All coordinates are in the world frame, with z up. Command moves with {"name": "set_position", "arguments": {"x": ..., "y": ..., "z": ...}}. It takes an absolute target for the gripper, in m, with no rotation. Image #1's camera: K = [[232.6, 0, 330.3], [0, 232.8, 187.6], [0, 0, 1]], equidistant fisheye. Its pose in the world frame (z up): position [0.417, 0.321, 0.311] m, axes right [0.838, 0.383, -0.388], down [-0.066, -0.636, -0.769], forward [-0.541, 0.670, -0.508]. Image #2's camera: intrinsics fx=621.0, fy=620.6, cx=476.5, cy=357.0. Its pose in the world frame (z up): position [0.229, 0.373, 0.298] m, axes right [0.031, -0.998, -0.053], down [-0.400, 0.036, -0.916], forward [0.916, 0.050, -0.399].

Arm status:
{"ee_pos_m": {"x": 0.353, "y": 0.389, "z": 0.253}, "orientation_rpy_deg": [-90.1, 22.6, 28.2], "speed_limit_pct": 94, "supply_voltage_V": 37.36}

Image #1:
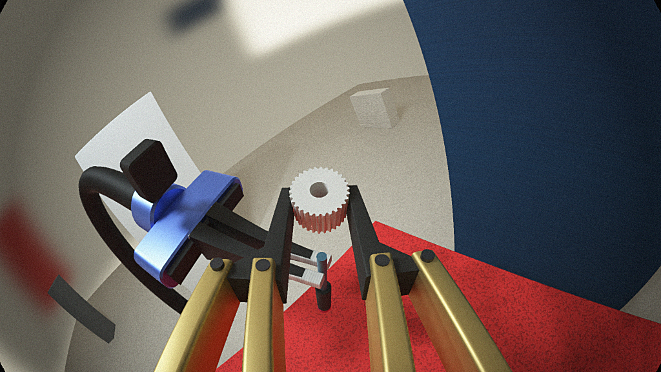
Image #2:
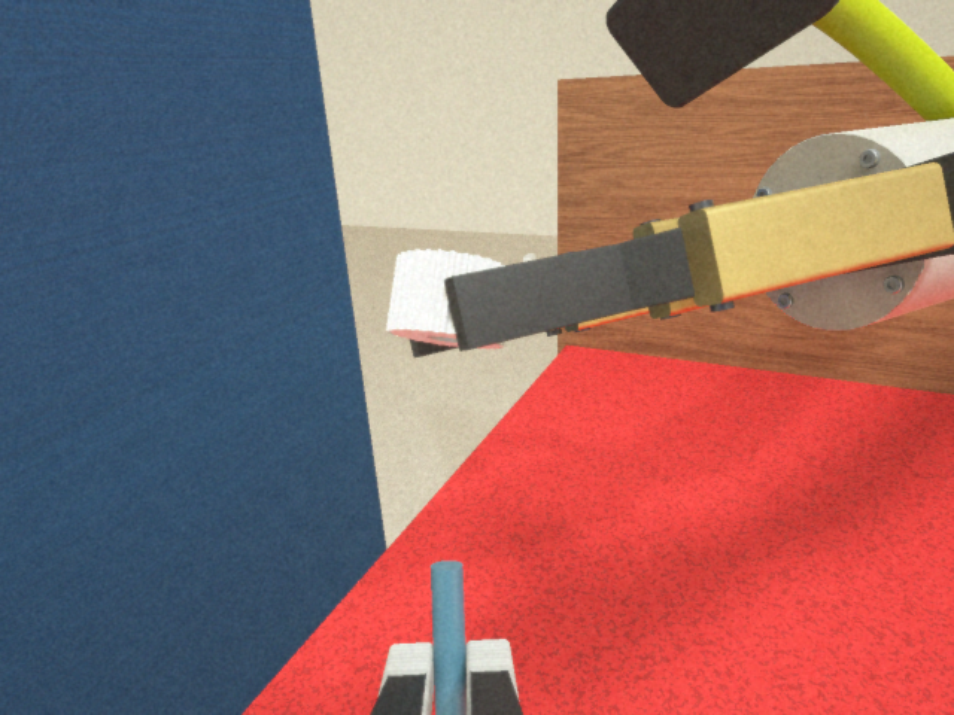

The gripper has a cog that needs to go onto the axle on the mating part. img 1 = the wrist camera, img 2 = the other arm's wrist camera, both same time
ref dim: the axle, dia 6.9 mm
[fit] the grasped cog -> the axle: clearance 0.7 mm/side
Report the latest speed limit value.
94%

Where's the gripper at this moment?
{"x": 0.353, "y": 0.389, "z": 0.253}
